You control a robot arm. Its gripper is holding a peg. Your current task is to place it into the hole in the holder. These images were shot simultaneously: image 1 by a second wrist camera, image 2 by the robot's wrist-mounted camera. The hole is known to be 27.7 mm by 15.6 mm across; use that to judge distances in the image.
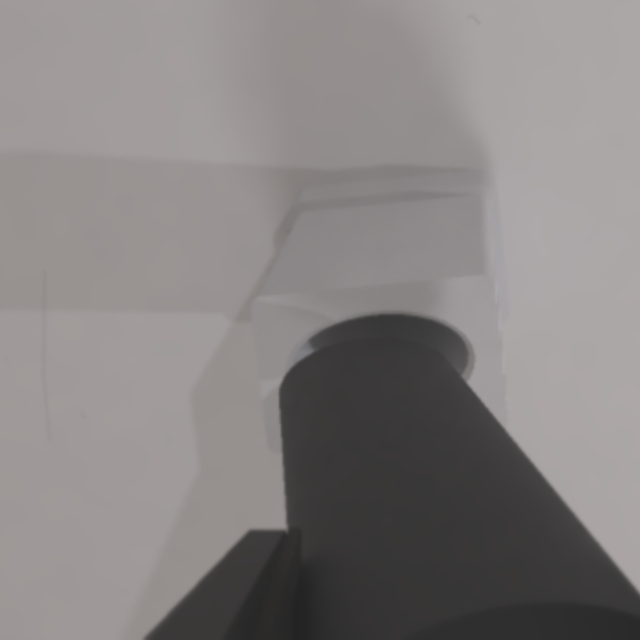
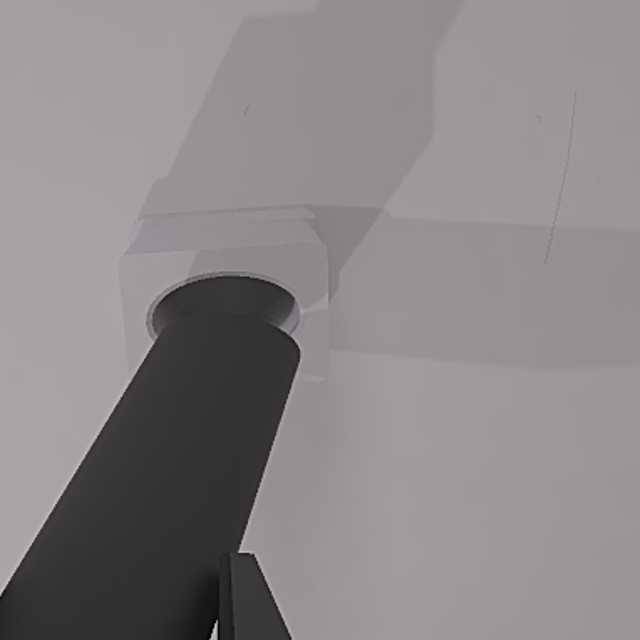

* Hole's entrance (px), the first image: x=380, y=365
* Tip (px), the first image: x=368, y=385
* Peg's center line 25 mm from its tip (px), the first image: x=391, y=440
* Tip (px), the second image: x=228, y=348
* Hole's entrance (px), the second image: x=225, y=319
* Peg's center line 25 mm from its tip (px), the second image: x=193, y=424
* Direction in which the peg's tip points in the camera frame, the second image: [0.24, -0.57, 0.79]
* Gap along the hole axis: 11 mm
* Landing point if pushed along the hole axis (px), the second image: x=228, y=333
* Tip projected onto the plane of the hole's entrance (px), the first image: x=376, y=348
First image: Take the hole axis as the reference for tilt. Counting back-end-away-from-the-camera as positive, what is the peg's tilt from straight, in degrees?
-17 degrees
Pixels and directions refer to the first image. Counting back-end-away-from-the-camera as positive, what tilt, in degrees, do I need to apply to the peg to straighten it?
17 degrees
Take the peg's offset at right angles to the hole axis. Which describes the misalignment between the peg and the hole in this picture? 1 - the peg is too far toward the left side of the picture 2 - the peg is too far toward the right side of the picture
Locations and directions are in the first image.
1
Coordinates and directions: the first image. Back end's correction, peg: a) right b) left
b
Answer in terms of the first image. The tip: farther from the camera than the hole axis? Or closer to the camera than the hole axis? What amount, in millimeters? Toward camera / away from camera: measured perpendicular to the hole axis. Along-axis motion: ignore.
3 mm closer
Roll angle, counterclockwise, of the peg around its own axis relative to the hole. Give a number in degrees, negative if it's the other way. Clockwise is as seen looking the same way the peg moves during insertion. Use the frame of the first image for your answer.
-6
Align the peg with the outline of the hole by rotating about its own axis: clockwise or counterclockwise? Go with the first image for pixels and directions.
Counterclockwise
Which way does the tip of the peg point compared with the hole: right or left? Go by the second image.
Right
